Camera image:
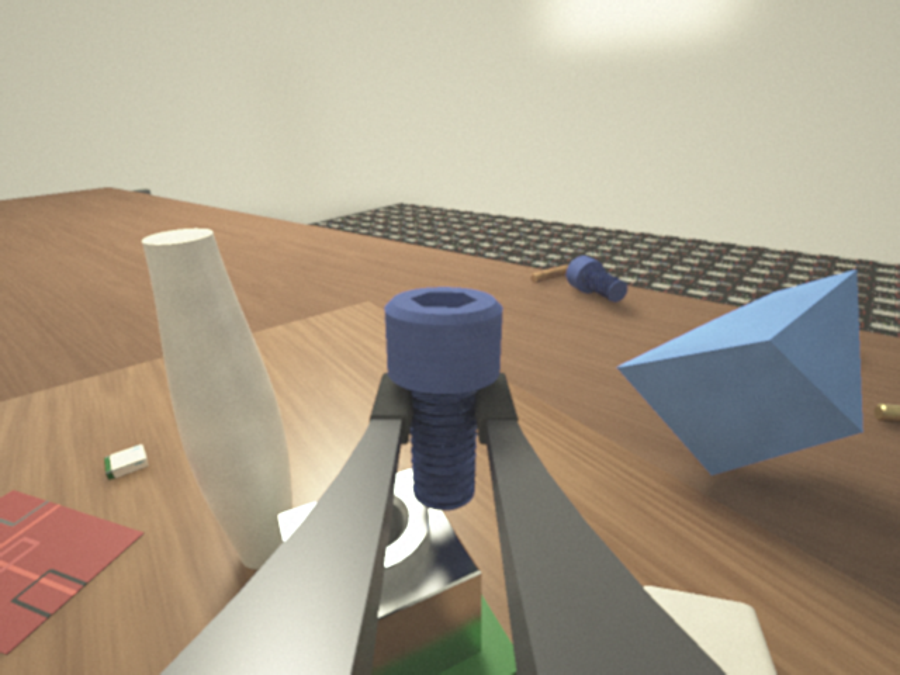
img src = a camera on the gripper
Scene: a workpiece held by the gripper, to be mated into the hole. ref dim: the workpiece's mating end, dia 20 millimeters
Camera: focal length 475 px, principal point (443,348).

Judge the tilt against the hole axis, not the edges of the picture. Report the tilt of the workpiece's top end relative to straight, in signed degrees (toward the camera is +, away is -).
-6°
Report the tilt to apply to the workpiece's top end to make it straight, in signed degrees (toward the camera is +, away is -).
+6°
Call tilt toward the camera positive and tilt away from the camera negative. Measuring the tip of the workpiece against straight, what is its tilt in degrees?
+6°
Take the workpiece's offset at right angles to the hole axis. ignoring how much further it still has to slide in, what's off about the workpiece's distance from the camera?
it's too far
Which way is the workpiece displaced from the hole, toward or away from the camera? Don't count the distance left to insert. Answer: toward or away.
away
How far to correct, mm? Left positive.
23.3 mm
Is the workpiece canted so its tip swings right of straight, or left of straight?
Left
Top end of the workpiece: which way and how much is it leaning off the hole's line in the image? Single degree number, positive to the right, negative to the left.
3°
